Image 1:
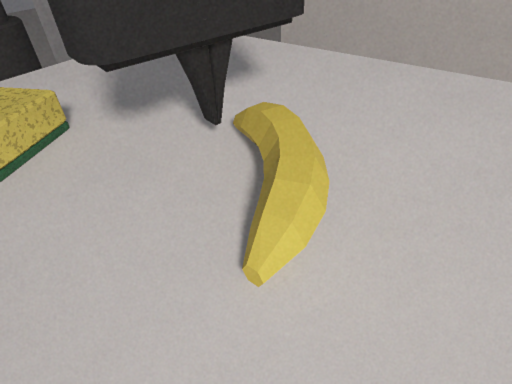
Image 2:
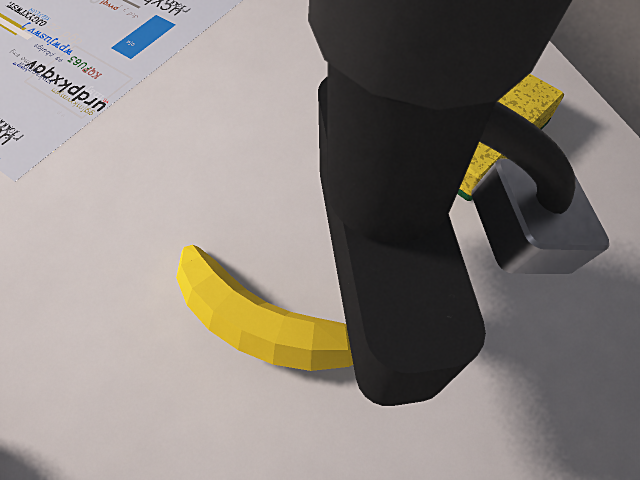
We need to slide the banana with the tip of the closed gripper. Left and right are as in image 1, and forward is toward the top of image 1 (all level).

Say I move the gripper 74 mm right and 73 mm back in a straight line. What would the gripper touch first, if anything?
The banana
